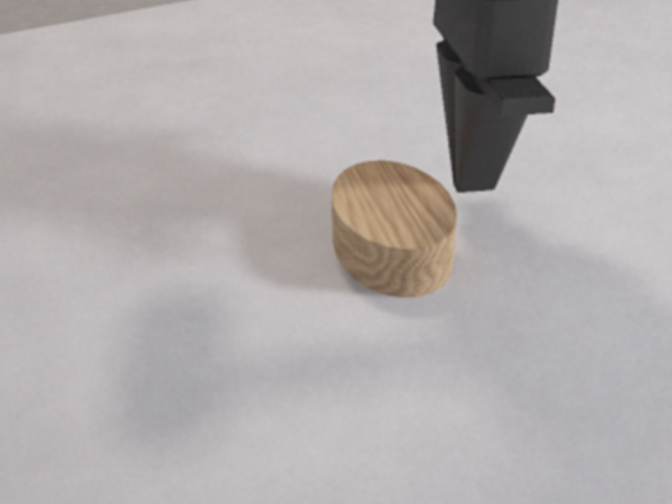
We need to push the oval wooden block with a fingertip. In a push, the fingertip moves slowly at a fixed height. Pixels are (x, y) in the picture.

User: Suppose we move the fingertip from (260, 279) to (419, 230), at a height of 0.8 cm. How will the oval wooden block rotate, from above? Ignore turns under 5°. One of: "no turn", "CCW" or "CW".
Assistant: CCW
